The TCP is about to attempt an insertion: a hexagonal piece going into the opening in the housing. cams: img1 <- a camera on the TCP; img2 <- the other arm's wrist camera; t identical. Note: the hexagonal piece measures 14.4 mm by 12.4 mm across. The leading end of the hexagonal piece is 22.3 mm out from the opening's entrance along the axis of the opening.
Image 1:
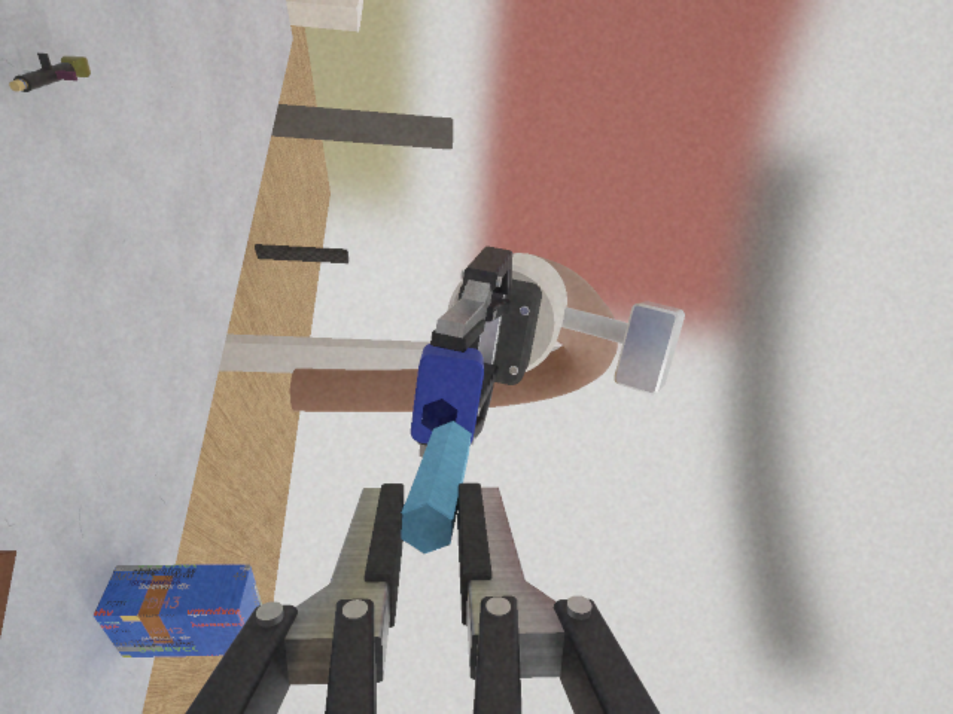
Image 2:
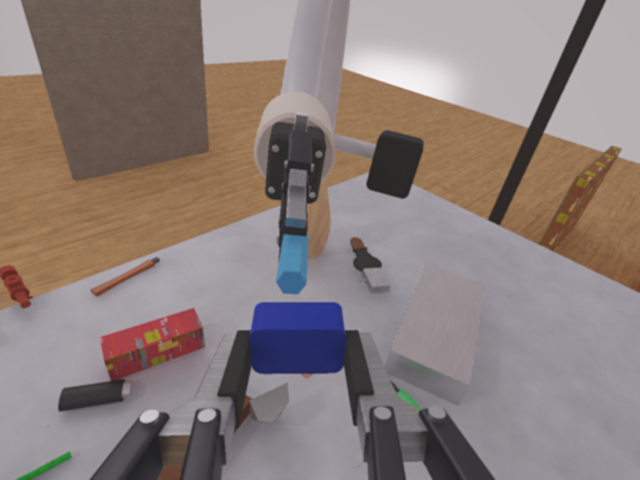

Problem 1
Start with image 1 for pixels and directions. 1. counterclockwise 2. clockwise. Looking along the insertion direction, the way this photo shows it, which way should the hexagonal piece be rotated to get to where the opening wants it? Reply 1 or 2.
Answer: 2

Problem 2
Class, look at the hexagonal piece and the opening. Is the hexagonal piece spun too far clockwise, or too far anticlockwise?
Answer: anticlockwise

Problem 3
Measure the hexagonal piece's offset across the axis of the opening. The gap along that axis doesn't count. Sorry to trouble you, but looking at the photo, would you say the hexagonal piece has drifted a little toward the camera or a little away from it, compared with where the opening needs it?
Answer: toward

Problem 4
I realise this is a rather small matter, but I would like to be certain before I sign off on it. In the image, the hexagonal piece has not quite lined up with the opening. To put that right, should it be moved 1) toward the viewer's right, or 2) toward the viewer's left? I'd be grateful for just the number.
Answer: 2

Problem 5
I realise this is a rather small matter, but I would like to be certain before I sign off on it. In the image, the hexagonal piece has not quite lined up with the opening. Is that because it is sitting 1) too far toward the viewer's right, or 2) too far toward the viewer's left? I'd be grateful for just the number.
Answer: 1

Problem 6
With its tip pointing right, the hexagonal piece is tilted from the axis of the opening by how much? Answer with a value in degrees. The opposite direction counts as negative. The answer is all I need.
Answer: 5.3

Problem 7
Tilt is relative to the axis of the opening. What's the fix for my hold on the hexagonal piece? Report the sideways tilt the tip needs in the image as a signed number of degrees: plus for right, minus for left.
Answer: -5.3°

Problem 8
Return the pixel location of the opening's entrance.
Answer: [439, 416]

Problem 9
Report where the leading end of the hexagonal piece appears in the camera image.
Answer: [451, 440]

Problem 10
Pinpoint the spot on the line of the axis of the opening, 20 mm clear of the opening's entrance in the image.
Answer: [436, 441]

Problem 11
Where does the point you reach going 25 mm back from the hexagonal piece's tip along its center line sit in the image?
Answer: [441, 476]

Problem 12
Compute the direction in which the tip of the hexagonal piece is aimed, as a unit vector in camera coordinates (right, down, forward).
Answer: [0.07, -0.26, 0.96]

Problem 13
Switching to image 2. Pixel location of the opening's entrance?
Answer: [284, 325]

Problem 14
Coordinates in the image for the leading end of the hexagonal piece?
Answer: [291, 283]

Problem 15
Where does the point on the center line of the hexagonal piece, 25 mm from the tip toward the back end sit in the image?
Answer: [293, 257]

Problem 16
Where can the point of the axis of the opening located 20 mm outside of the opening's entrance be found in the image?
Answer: [286, 294]

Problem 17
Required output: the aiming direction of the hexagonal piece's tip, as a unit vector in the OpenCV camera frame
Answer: [0.01, 0.43, -0.90]

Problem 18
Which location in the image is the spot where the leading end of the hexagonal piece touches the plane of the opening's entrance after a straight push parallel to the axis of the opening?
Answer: [289, 317]

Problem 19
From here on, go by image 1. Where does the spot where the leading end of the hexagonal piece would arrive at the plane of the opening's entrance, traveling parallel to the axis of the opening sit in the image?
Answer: [453, 413]
